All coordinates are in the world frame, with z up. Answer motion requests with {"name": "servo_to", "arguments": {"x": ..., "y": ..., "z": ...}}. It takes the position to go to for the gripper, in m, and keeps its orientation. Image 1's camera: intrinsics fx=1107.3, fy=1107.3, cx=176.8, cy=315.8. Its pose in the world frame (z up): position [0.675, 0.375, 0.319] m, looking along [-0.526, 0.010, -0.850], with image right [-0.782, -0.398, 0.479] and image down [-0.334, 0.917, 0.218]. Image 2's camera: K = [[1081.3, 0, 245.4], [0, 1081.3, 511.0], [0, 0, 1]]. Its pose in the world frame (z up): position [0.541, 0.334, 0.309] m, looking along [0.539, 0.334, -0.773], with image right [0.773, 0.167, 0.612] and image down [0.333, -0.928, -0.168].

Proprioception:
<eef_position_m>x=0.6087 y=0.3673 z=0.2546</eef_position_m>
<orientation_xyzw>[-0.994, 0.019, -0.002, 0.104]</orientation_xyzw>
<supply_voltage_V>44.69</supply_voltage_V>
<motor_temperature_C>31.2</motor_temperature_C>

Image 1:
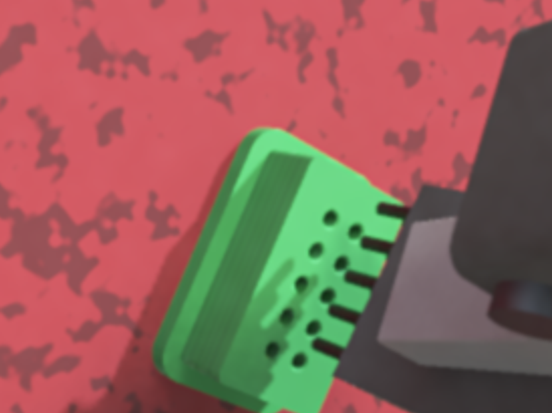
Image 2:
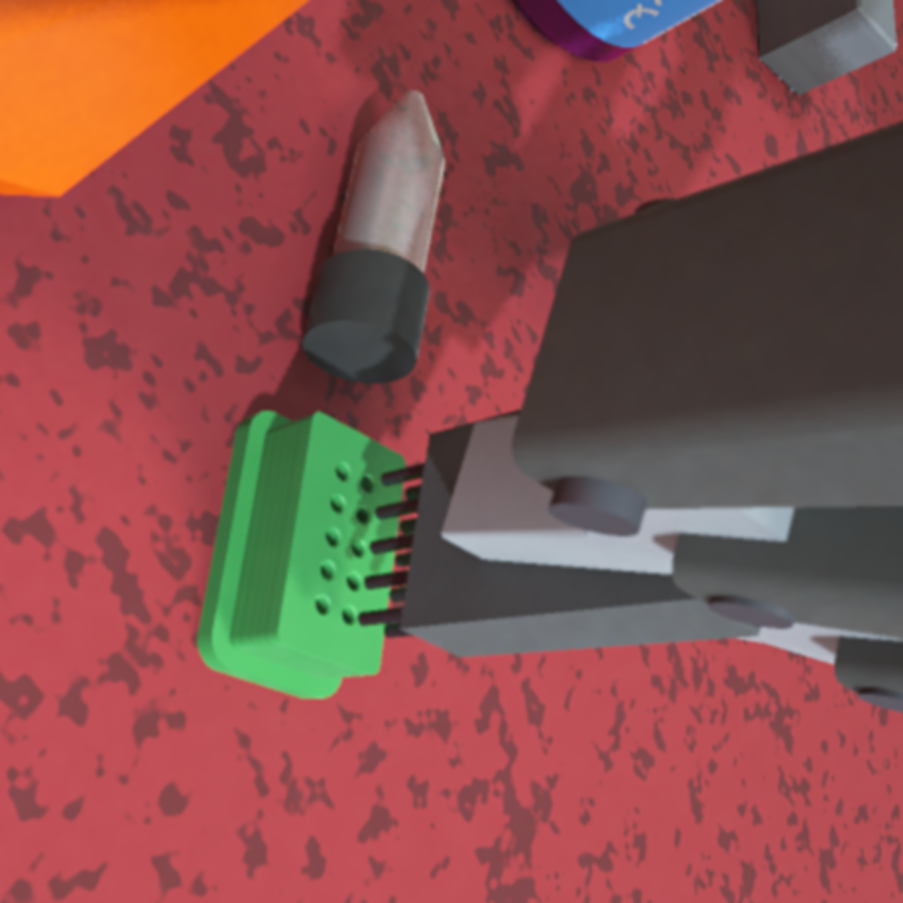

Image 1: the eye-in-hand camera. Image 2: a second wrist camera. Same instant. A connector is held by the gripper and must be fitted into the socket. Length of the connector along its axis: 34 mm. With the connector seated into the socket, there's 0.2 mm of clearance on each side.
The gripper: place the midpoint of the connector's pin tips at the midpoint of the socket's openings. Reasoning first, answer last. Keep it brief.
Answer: Now at x=0.6087 y=0.3673 z=0.2546
Move by x=0.0001 y=0.0021 z=-0.0061
x: 0.6087 + 0.0001 = 0.6088
y: 0.3673 + 0.0021 = 0.3694
z: 0.2546 - 0.0061 = 0.2485
Answer: {"name": "servo_to", "arguments": {"x": 0.6088, "y": 0.3694, "z": 0.2485}}
